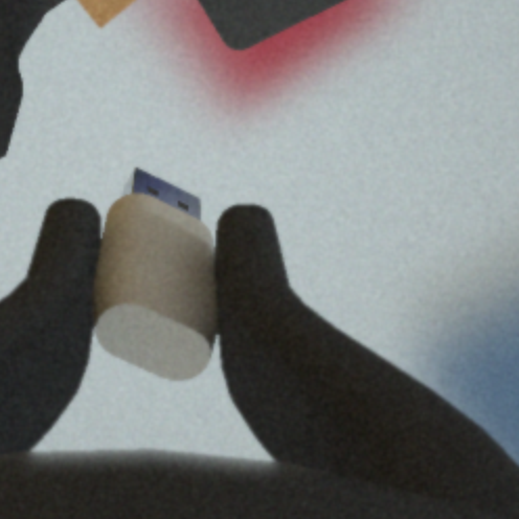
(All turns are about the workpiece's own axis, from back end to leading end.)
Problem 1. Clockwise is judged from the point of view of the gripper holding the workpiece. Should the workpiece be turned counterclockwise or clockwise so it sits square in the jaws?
Counterclockwise
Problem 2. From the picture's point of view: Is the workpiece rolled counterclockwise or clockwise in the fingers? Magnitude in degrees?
Clockwise, 27°
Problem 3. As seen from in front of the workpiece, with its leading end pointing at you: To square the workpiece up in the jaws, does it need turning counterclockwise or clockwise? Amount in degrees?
Clockwise, 27°
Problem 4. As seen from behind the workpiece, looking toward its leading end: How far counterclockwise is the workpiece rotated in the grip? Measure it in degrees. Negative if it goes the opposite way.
-27
